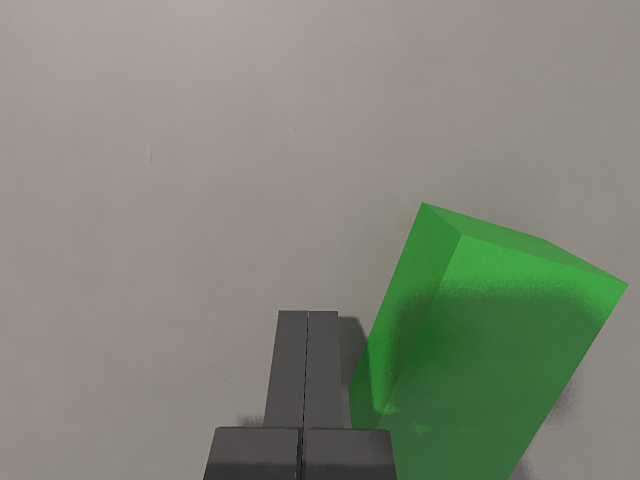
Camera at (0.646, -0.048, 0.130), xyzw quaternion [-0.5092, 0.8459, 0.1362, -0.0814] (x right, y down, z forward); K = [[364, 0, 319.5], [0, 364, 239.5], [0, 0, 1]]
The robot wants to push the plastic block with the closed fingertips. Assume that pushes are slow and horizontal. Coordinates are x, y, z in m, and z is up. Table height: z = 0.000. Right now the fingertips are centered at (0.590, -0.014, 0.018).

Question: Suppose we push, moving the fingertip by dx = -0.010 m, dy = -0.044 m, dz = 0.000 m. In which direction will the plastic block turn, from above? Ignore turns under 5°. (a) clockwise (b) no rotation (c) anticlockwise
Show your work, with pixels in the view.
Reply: The push goes from (308, 316) to (436, 285).
In the view, it goes mostly right.
The center of mass is at (456, 348). Projected to the push's height, it's at (454, 344).
The push's line passes above the center of mass.
Pushing right, above the center of mass, turns it clockwise.
Answer: a
